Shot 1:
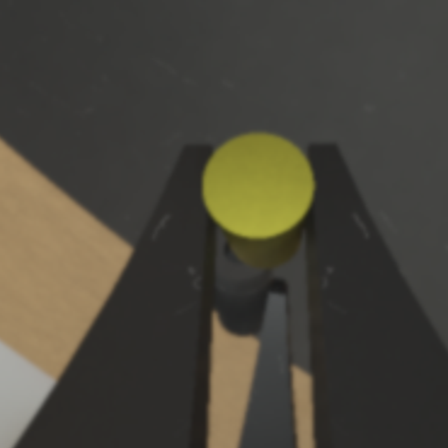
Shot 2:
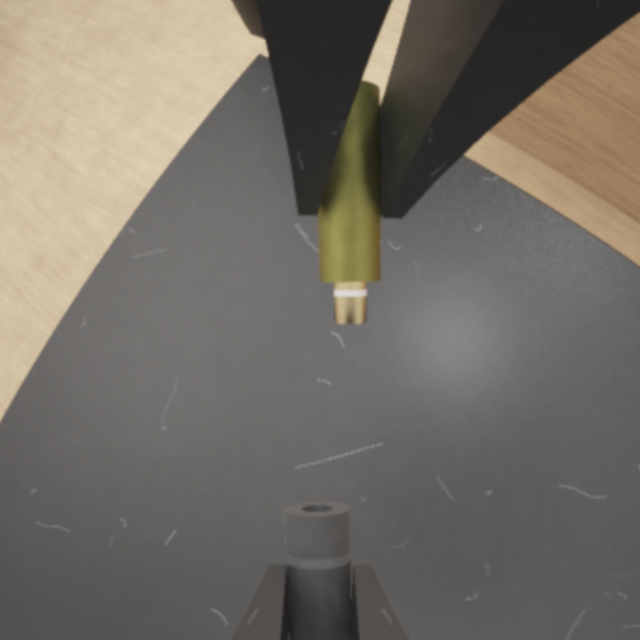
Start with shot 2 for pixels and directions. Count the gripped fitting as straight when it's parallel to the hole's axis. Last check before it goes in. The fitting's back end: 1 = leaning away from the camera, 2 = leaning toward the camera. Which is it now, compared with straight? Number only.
2
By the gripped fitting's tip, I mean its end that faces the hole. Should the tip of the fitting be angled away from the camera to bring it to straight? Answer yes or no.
no
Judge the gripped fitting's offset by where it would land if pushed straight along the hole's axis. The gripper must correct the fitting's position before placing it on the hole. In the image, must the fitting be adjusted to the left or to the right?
To the left
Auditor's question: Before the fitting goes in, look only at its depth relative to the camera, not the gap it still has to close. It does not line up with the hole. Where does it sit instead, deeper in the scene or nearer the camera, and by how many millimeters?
Nearer the camera, 7.3 mm
